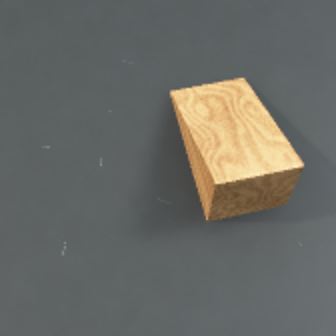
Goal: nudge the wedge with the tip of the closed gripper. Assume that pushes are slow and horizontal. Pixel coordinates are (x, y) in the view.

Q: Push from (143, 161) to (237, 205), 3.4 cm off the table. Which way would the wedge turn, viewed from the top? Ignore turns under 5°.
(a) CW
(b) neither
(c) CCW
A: c
